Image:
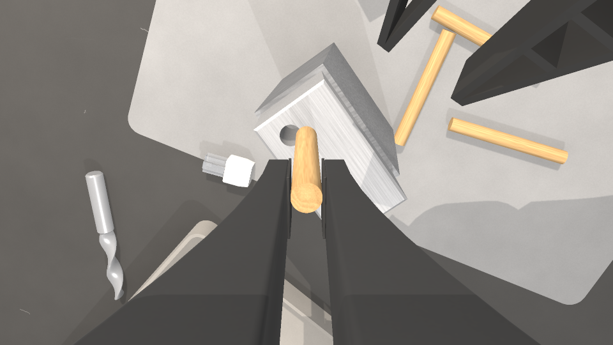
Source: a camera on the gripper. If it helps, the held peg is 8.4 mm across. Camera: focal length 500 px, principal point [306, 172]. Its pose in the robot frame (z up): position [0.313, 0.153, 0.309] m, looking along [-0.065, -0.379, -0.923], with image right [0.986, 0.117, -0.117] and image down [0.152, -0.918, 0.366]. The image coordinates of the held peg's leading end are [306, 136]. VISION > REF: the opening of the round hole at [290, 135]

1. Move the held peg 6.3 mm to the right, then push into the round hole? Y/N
No. That move goes the wrong way. Move the held peg 6.3 mm to the left. Then push it straight in.

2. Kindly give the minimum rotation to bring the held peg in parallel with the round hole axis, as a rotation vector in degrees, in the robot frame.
[0, 0, 0]

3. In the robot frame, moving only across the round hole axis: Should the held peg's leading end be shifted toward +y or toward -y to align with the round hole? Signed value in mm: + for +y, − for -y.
-0.7

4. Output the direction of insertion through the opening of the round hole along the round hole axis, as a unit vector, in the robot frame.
[-0.11, -0.10, -0.99]

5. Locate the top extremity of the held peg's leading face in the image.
[306, 126]

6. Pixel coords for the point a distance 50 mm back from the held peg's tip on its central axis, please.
[306, 172]

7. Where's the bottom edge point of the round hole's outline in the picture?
[290, 146]

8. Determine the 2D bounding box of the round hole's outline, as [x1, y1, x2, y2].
[279, 124, 301, 146]

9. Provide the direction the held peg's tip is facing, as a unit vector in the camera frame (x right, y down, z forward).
[0.00, -0.29, 0.96]

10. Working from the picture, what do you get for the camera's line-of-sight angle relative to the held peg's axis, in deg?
13°

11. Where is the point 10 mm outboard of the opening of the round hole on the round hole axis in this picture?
[289, 141]

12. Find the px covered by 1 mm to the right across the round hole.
2.5

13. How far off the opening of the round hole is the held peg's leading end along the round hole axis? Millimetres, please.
Hard to tell from nearly end-on: roughly 0 to 17 mm. A look from the side would help.

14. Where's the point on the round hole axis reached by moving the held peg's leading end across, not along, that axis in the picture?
[290, 136]

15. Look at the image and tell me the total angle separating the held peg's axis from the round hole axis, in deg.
0°
